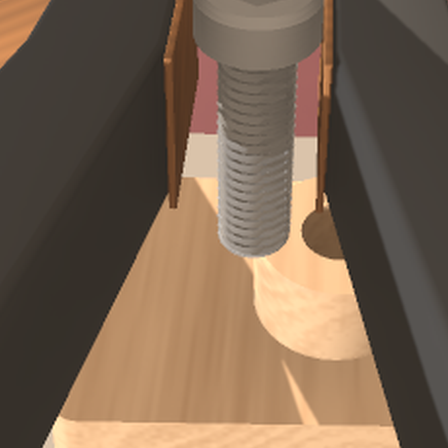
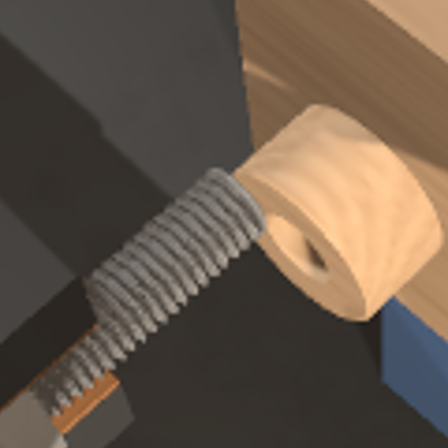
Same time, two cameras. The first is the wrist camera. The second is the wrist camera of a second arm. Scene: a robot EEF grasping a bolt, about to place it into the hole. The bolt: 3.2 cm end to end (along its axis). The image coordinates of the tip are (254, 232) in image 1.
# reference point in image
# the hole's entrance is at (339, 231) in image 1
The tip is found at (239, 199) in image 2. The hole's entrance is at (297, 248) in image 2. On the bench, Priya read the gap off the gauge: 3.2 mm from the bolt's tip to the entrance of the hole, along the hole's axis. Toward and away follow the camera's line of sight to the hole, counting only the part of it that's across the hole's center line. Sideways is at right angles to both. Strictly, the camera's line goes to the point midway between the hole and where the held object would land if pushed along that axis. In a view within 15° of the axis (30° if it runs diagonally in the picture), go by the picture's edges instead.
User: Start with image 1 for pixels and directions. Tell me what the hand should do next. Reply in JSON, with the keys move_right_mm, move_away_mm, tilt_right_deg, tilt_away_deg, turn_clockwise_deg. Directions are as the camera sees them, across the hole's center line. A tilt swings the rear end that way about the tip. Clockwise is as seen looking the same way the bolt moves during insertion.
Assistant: {"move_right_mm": 9.5, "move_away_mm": 3.8, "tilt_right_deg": 0, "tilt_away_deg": 0, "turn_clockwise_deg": 0}
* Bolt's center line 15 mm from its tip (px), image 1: (256, 127)
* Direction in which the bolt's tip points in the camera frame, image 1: [-0.08, 0.84, 0.54]
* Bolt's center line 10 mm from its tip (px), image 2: (160, 269)
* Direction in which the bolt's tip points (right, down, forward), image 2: [0.69, -0.61, 0.40]
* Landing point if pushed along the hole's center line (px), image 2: (264, 177)
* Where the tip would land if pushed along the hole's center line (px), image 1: (253, 253)
